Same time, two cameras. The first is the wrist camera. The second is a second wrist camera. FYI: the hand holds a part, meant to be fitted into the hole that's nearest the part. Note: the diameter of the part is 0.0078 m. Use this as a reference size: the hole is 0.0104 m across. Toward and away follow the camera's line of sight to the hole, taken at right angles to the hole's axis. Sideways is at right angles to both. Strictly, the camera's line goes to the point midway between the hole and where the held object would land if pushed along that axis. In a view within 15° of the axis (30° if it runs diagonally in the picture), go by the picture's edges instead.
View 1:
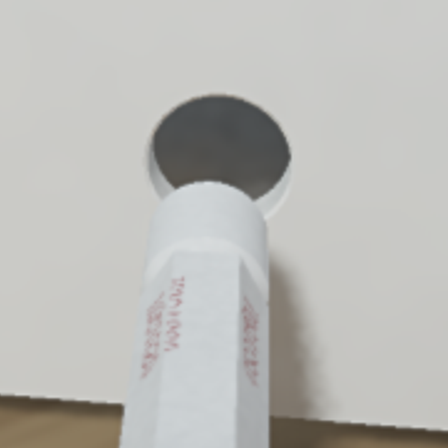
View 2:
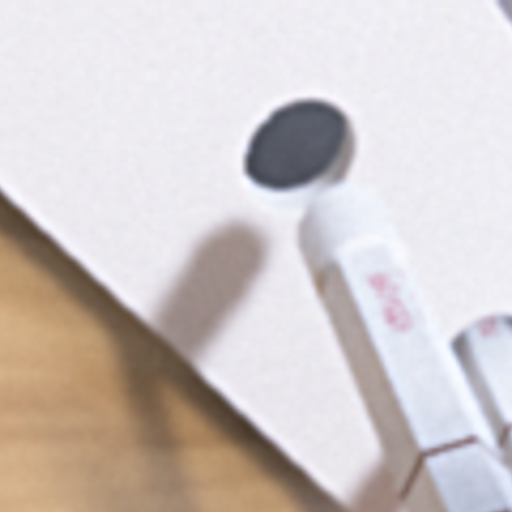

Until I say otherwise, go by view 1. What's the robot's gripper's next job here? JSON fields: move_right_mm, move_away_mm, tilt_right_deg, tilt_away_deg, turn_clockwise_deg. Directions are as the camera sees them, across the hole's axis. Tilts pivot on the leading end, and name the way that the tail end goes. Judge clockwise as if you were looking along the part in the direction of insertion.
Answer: {"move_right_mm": 0.1, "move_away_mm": 0.9, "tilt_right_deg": -2, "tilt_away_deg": 0, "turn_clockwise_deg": 0}
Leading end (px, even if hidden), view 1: (208, 231)
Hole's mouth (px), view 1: (219, 165)
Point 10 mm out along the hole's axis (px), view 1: (210, 221)
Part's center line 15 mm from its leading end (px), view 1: (201, 337)
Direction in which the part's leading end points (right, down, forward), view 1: [0.03, -0.41, 0.91]
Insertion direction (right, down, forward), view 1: [0.07, -0.41, 0.91]
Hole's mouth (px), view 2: (299, 158)
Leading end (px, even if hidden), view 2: (337, 222)
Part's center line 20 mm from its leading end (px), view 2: (393, 347)
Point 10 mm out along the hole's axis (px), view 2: (320, 209)
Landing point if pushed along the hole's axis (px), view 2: (307, 150)
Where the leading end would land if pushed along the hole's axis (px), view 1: (220, 152)
